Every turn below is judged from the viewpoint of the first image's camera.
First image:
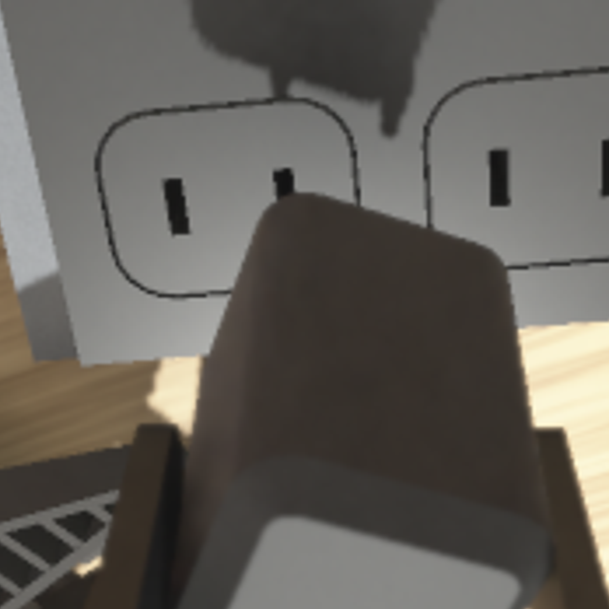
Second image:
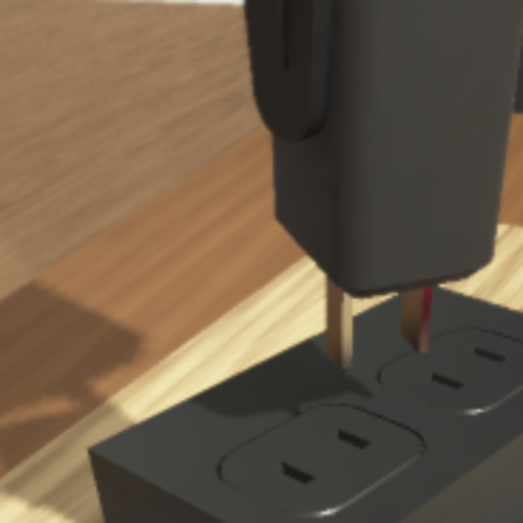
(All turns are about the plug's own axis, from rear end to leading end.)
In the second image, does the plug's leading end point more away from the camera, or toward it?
away
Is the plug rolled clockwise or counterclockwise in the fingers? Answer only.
clockwise
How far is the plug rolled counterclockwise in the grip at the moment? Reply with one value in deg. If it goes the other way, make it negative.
-20
